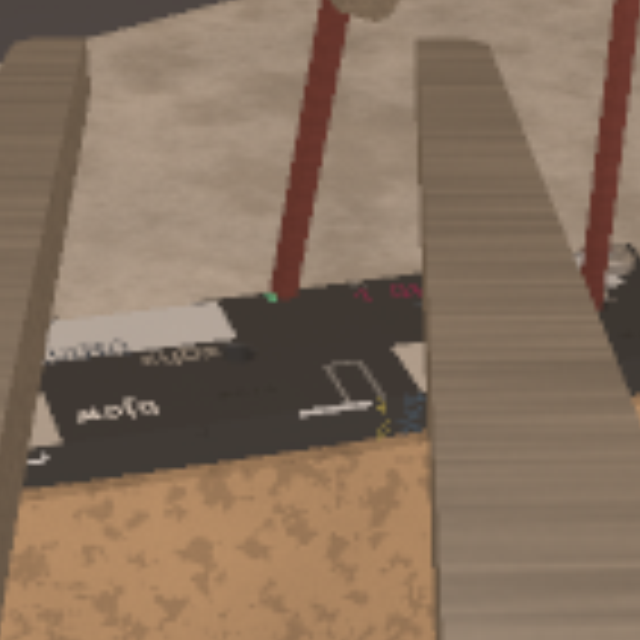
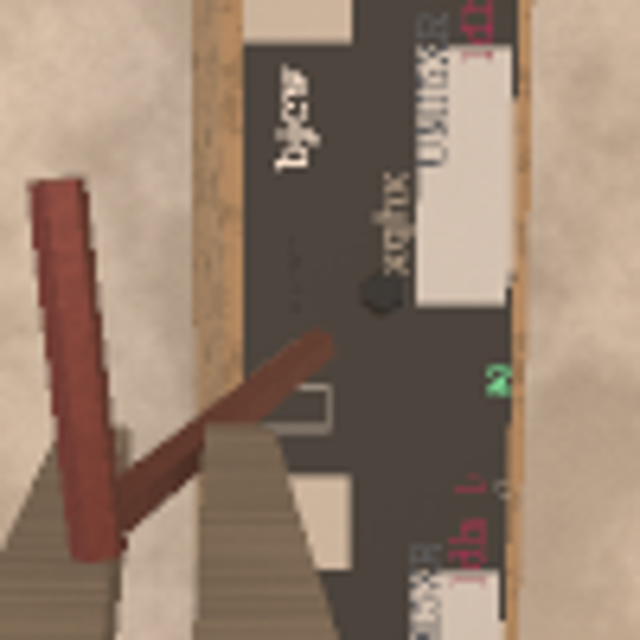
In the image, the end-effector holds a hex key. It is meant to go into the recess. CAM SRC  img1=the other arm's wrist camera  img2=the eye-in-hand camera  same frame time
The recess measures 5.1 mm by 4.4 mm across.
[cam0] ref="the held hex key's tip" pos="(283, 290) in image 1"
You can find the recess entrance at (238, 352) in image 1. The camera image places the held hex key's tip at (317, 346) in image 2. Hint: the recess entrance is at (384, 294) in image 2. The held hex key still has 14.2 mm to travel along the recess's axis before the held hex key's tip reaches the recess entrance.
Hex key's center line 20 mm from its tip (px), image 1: (303, 178)
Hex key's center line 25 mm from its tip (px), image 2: (258, 394)
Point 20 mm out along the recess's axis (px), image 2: (394, 322)
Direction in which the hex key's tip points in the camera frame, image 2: [0.22, -0.20, 0.95]
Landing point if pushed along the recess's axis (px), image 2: (315, 324)
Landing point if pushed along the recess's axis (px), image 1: (279, 378)

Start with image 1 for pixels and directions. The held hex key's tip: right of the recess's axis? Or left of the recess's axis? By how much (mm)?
6 mm right

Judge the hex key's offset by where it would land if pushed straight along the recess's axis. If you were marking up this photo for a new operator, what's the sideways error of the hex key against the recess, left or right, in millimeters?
Right, 6 mm

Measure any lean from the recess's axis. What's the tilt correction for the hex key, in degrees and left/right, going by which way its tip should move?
5° right

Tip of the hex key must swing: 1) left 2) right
2

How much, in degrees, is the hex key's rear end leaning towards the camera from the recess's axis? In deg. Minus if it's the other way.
13

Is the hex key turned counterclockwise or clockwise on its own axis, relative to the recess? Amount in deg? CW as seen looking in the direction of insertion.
Can't tell exactly from this view: probably between 16 deg clockwise and 23 deg counterclockwise. I'd look again from closer, or from another side.

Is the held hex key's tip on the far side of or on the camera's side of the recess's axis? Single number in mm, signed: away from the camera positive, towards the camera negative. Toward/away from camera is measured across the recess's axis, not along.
-6

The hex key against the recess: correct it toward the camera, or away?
away

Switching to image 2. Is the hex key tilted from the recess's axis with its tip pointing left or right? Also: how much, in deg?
14 deg right

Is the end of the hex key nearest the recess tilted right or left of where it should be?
right

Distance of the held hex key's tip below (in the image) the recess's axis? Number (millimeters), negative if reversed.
3

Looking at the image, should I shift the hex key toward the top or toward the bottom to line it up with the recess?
Shift it toward the top of the image.
